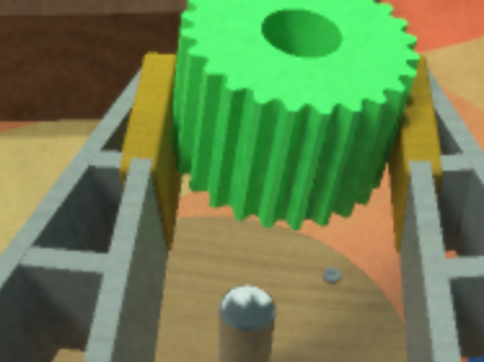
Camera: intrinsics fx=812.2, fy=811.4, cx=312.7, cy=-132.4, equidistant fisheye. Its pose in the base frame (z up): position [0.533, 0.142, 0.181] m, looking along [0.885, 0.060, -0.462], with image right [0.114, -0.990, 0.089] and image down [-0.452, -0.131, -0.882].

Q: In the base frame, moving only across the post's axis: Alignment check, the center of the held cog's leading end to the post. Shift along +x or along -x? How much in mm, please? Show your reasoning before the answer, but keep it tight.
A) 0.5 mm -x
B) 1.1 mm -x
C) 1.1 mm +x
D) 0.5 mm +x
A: Move right ≈ -3.0 mm, along [0.10, -1.00, 0.00]
Move to the far side ≈ -0.8 mm, along [1.00, 0.10, 0.00]
x: -3.0 × 0.1 + -0.8 × 1.0 = -1.1 mm
Answer: B

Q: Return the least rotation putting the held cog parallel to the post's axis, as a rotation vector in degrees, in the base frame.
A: [-4, -4, 0]

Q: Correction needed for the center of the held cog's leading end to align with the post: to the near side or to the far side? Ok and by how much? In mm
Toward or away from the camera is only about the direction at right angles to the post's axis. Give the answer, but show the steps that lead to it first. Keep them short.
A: Bottom at [277, 147], post at [247, 306]
Gap along the axis ≈ 46.5 mm
Pushed straight on, it lands at [263, 304]
Its miss has a component of 3.3 px to the far side
Scale that way ≈ 4.25 px/mm
Offset = 3.3 / 4.25 = 0.8 mm
Answer: 0.8 mm to the near side

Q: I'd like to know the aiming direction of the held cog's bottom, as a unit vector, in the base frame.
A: [-0.06, 0.08, -1.00]

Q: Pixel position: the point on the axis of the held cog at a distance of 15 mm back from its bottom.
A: [293, 73]

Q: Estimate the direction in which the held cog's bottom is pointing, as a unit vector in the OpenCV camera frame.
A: [-0.17, 0.90, 0.41]

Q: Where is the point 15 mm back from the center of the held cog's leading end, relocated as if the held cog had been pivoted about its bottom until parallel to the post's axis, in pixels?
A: [284, 76]

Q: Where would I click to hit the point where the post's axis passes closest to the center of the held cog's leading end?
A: [257, 149]
